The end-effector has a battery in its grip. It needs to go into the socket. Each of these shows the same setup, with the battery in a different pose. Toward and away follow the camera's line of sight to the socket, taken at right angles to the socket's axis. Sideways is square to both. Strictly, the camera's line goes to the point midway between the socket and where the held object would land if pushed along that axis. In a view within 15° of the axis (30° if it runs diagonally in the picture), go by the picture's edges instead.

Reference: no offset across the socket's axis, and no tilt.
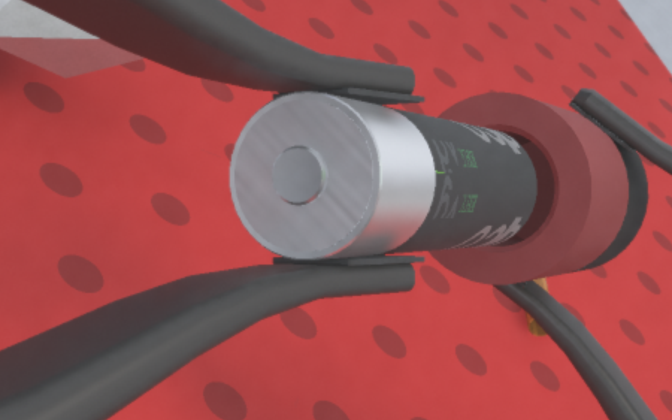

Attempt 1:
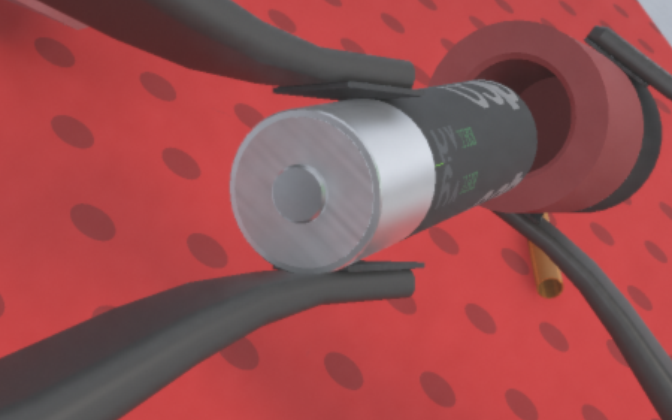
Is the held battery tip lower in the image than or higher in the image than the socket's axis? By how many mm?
lower, 4.6 mm
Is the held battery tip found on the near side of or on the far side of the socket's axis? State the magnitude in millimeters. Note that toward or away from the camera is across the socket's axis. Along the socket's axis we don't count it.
far side, 1.3 mm
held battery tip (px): (480, 139)
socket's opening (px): (512, 116)
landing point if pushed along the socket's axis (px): (498, 142)

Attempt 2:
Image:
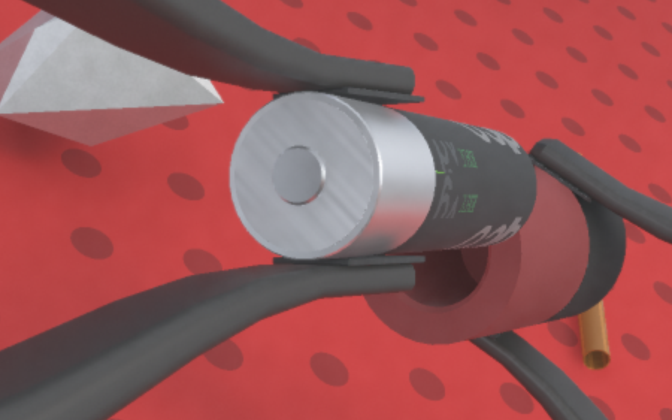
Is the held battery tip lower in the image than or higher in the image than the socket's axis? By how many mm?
higher, 9.7 mm
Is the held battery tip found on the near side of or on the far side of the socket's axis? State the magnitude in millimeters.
near side, 11.6 mm
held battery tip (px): (480, 187)
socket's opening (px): (433, 249)
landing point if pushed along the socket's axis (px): (496, 187)

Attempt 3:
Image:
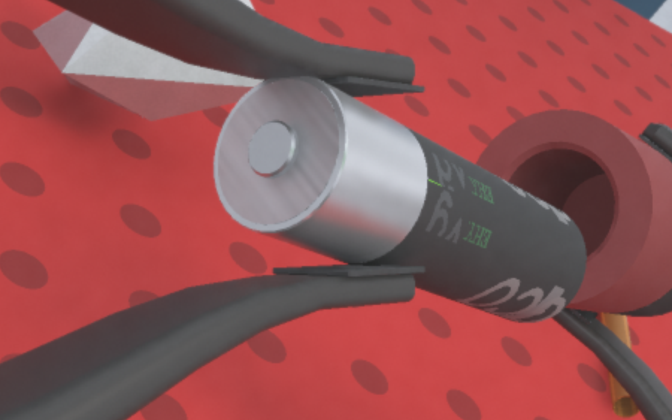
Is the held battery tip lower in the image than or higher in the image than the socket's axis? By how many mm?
lower, 9.5 mm
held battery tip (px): (531, 263)
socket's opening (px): (554, 206)
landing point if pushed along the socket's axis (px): (549, 267)

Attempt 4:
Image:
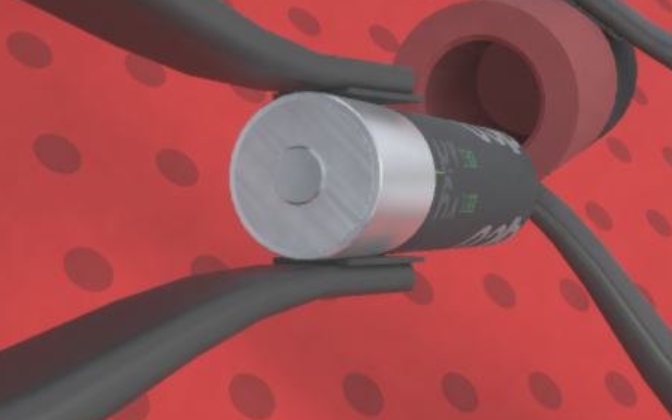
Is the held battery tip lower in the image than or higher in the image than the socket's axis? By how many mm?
lower, 11.9 mm
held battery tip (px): (480, 187)
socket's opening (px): (479, 101)
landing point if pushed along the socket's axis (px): (485, 184)

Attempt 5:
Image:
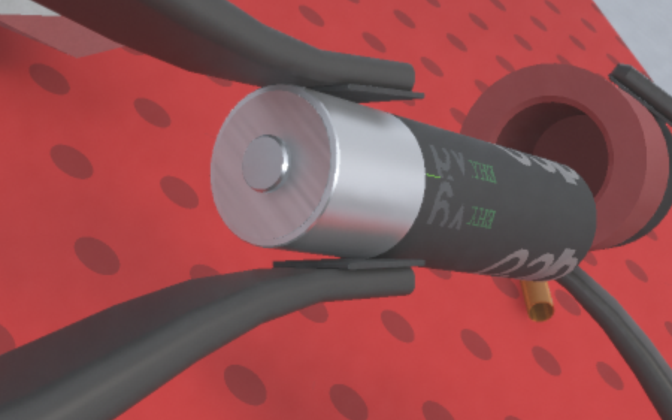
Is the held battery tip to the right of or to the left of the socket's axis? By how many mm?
right, 1.4 mm
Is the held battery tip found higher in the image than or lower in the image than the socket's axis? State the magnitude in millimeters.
lower, 9.8 mm
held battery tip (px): (542, 221)
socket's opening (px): (548, 160)
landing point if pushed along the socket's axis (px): (557, 221)

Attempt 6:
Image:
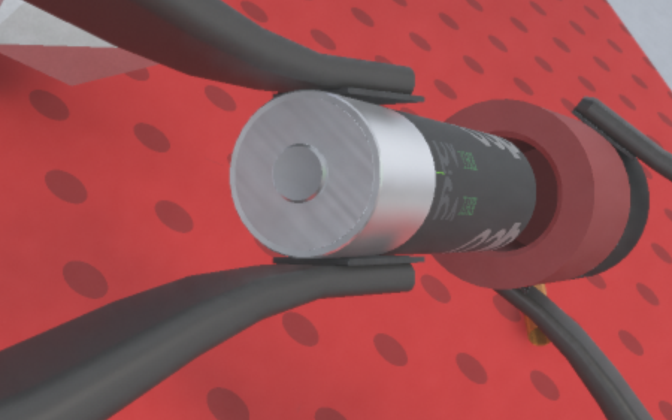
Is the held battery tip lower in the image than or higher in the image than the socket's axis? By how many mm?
lower, 0.1 mm
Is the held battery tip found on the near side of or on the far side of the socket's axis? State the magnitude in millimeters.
0.0 mm
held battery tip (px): (479, 192)
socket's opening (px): (500, 194)
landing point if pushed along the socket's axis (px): (499, 194)
